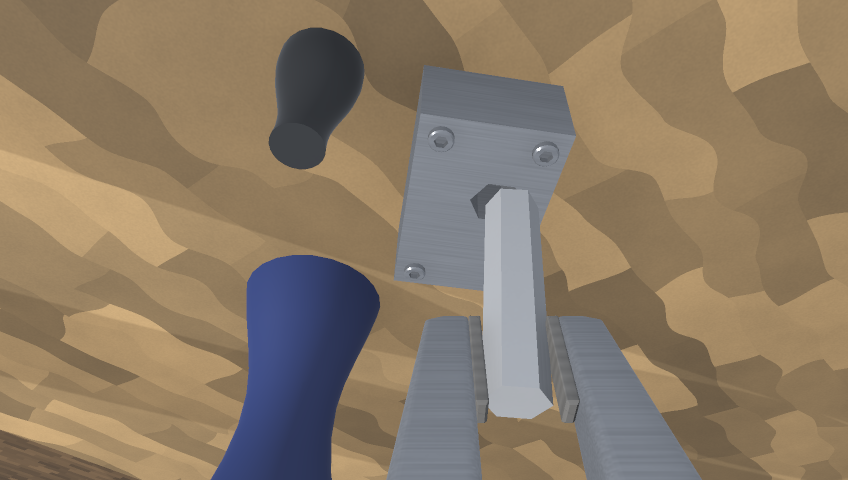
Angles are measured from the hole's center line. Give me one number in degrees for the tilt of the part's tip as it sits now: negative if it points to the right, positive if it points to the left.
-3°
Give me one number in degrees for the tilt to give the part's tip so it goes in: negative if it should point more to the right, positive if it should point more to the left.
+3°
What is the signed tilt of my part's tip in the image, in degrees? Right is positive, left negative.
3°
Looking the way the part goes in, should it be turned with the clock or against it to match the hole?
With it
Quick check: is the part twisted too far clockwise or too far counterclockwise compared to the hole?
counterclockwise
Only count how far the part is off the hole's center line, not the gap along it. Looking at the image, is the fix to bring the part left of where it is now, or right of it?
The fix is to bring it left.
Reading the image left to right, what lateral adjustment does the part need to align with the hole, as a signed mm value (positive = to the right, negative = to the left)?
-4 mm
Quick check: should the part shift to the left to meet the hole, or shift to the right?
It should shift to the left.
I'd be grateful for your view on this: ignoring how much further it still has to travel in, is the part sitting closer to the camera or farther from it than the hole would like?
closer
